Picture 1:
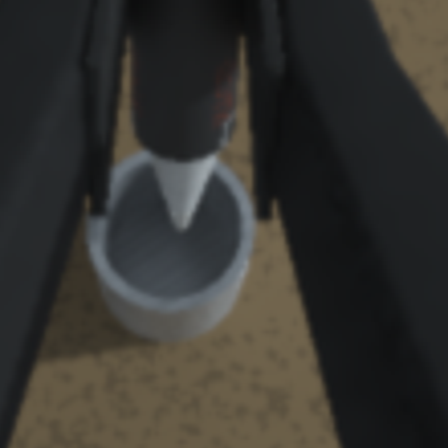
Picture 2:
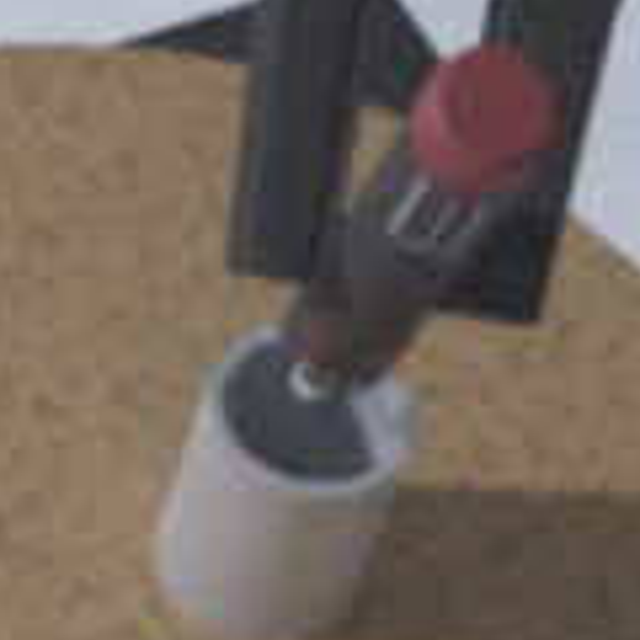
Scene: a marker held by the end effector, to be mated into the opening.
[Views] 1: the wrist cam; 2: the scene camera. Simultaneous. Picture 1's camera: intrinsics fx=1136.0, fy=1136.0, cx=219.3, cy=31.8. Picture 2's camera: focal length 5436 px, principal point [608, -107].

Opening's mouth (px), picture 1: [171, 226]
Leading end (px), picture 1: [181, 226]
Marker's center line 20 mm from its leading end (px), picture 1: [183, 123]
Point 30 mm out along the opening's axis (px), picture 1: [171, 157]
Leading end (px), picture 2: [303, 392]
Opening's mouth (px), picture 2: [310, 409]
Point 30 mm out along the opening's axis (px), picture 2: [376, 226]
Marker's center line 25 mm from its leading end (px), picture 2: [349, 323]
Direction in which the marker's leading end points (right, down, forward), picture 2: [-0.23, 0.35, 0.91]
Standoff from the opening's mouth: 2.0 mm
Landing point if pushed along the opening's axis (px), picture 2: [298, 404]
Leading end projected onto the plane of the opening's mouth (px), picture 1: [180, 229]
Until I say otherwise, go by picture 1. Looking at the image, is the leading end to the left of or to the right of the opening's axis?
Right
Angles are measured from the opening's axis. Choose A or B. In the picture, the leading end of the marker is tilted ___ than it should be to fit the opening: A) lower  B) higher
A
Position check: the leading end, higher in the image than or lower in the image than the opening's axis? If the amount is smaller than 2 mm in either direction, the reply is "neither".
neither
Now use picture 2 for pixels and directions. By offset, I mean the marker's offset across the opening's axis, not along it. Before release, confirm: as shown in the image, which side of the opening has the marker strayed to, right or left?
Left
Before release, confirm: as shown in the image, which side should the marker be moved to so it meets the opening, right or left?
Right
